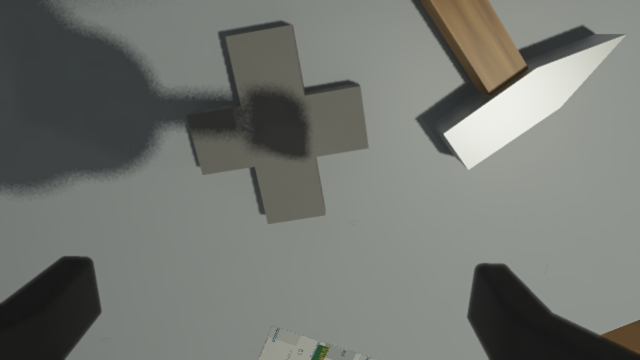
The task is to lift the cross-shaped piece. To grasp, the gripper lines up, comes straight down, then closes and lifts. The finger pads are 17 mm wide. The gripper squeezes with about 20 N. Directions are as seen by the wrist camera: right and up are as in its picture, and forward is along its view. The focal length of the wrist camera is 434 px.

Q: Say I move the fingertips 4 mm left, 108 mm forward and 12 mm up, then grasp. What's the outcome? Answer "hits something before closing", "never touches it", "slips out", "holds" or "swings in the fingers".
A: holds
